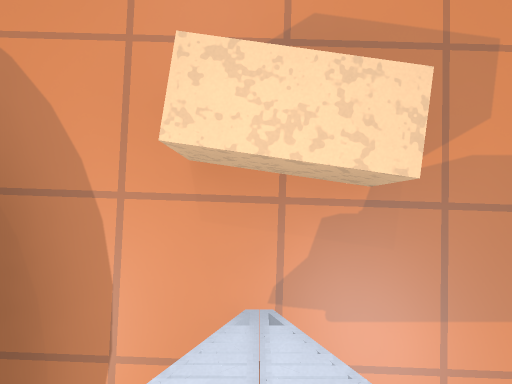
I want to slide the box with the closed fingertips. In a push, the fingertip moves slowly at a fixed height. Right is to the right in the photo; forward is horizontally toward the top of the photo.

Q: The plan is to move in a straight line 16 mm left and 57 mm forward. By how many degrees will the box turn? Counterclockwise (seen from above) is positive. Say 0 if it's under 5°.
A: -17

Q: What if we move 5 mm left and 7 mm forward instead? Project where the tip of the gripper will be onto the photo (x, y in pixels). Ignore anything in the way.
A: [244, 294]

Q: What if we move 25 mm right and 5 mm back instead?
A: [339, 332]
